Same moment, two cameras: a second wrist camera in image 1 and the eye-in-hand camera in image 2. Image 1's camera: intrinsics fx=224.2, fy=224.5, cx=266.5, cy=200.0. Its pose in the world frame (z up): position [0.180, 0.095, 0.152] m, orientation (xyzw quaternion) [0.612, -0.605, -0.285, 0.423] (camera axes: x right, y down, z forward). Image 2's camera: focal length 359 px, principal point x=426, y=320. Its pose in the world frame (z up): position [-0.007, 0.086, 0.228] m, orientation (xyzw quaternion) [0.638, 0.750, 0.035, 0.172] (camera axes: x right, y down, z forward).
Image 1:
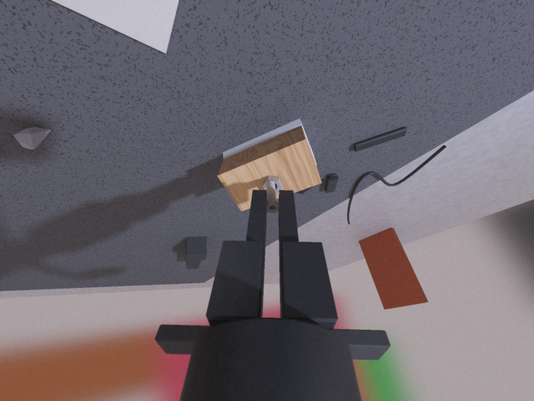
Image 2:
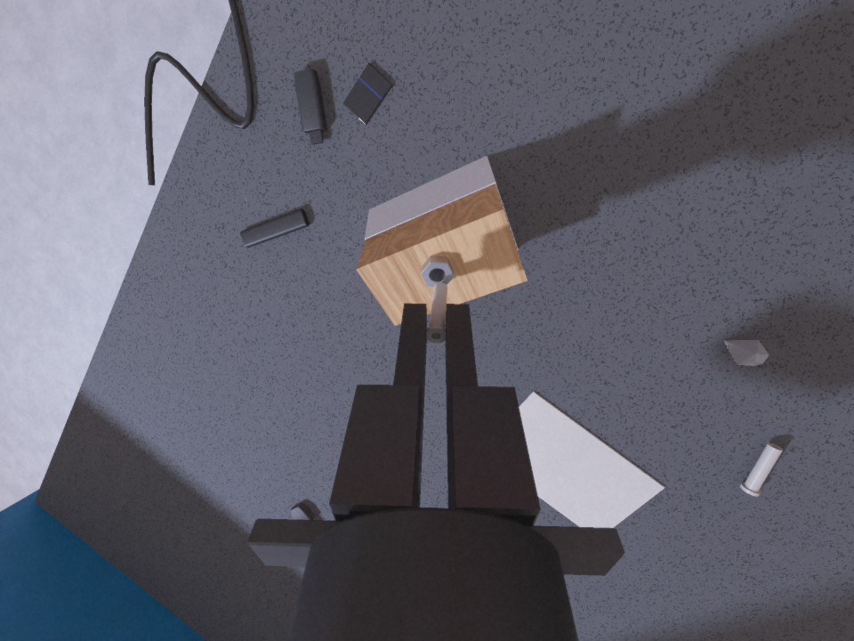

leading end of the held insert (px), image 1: x=270, y=184
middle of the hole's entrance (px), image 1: x=272, y=186
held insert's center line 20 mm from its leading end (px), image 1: x=271, y=197
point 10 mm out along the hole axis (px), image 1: x=272, y=193
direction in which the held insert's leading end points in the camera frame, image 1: [-0.03, -0.55, 0.84]
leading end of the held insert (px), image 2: x=440, y=287
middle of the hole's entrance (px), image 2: x=437, y=275
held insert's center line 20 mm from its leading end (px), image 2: x=438, y=315
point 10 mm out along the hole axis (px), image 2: x=437, y=287
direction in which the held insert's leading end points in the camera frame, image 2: [0.09, -0.69, 0.72]
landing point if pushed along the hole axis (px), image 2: x=440, y=283
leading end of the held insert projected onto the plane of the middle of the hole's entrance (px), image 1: x=270, y=181
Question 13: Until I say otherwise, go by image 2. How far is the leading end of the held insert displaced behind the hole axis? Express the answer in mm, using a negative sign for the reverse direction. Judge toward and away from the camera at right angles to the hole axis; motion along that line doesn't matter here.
4.9
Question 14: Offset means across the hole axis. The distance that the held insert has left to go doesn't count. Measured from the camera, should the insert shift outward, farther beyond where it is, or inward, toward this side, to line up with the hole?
Inward
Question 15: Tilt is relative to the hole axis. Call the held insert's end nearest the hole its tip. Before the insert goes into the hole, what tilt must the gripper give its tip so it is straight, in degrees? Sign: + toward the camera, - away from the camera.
-3°
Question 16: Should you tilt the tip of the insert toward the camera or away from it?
away
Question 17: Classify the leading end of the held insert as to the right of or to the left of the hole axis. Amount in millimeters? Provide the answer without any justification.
right, 1.6 mm
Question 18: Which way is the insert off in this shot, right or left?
It's off to the right.
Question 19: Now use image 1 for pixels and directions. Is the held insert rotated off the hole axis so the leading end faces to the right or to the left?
left
